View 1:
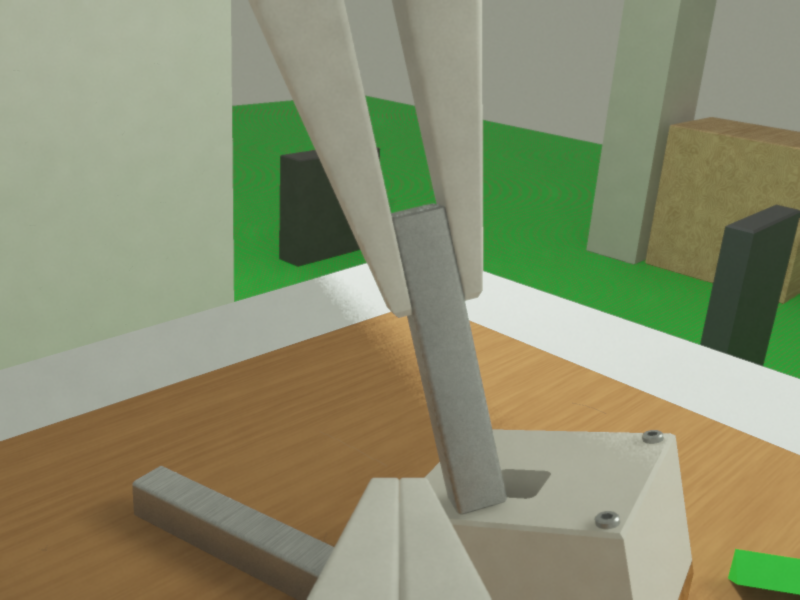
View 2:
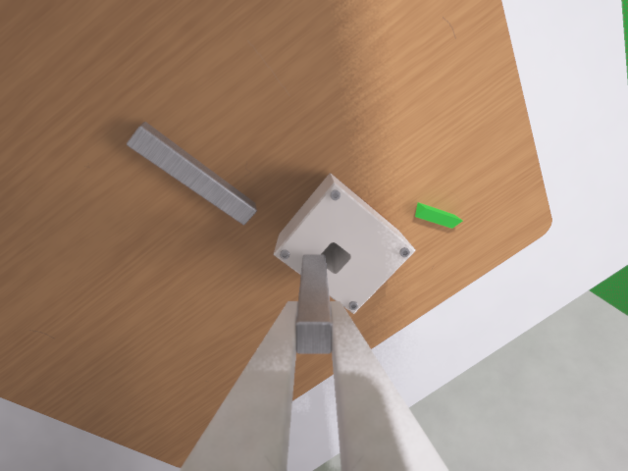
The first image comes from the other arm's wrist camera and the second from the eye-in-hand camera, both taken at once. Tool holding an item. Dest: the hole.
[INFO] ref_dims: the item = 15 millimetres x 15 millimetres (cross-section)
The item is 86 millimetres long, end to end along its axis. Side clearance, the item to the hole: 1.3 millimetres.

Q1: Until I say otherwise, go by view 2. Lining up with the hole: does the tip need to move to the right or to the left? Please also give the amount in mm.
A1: right, 13.8 mm
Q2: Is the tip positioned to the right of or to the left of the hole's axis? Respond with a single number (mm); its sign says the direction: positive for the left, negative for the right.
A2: +13.8
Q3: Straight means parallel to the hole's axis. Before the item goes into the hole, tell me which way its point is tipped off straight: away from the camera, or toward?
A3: Away
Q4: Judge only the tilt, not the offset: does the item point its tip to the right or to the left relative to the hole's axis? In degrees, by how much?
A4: 0°
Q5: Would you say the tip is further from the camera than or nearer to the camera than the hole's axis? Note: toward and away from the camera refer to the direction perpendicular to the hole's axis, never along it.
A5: further
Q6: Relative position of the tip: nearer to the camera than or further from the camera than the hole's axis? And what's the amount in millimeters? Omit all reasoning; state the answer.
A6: further, 2.9 mm
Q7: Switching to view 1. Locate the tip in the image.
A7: (477, 499)
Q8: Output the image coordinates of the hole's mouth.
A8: (516, 483)
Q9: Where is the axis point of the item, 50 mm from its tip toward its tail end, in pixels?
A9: (441, 336)
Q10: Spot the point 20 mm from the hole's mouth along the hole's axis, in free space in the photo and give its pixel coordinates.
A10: (504, 421)
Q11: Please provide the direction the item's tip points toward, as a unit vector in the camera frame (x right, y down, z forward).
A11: [0.22, 0.96, 0.19]
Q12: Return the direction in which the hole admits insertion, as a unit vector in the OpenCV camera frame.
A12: [0.20, 0.95, 0.23]
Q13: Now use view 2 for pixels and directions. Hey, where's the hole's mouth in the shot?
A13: (334, 258)
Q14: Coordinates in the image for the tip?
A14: (313, 264)
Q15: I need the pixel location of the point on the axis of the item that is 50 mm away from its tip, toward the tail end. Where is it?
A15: (313, 299)
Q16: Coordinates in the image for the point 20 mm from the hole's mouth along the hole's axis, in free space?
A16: (336, 270)
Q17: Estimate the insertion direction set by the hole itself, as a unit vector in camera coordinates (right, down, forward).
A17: [-0.01, -0.31, 0.95]
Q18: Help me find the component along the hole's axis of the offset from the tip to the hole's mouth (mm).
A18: 0.5 mm
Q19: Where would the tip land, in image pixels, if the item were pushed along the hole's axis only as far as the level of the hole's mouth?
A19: (313, 264)
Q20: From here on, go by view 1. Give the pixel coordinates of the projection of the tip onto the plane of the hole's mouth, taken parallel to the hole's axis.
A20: (477, 501)
